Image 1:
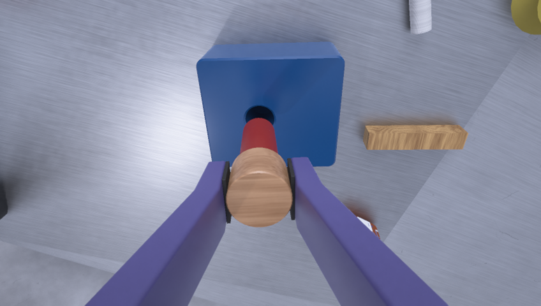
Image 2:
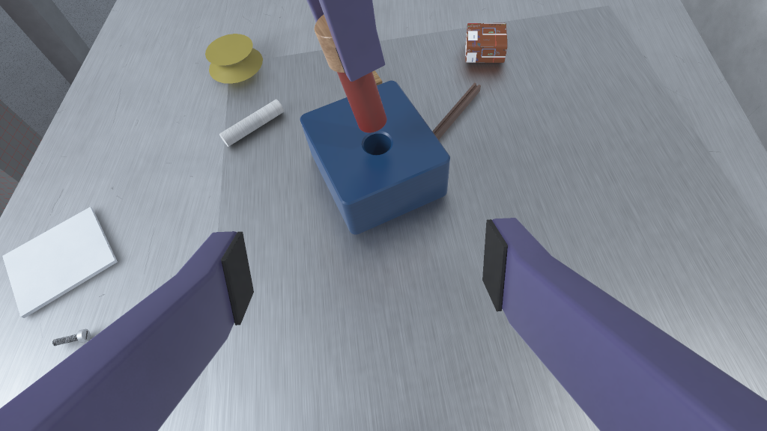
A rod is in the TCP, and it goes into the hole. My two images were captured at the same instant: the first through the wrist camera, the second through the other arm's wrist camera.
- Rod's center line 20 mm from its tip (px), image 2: (365, 101)
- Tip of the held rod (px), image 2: (372, 121)
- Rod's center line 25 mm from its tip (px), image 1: (258, 147)
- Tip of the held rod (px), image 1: (258, 133)
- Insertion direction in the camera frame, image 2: [0.08, 0.51, 0.85]
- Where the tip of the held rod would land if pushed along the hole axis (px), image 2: (375, 142)
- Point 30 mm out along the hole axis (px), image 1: (256, 139)

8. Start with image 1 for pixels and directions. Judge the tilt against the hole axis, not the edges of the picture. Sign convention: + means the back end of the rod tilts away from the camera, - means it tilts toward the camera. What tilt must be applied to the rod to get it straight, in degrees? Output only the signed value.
+8

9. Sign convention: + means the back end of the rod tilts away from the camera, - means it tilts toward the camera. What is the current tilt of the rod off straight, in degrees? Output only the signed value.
-8
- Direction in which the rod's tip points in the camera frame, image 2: [0.23, 0.52, 0.82]
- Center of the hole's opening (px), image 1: (259, 120)
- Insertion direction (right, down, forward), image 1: [0.04, -0.53, 0.85]
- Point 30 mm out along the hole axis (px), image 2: (373, 115)

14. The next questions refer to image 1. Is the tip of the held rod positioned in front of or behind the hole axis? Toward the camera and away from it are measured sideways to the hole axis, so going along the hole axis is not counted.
In front

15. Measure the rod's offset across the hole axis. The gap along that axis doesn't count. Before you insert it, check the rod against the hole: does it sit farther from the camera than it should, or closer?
Closer
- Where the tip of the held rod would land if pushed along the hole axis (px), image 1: (261, 118)

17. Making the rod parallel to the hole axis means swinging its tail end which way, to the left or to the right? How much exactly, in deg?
3 degrees left
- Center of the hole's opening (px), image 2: (377, 142)
